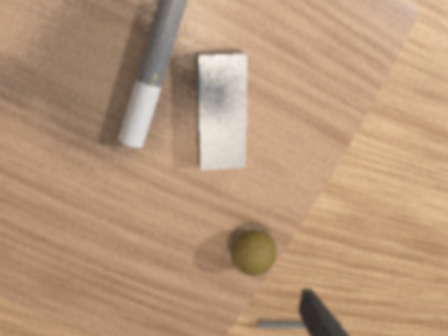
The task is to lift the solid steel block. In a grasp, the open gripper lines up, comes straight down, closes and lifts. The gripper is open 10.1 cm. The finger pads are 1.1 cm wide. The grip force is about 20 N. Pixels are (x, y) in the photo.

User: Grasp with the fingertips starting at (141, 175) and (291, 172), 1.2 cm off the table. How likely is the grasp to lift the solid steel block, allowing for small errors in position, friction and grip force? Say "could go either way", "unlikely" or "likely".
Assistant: could go either way
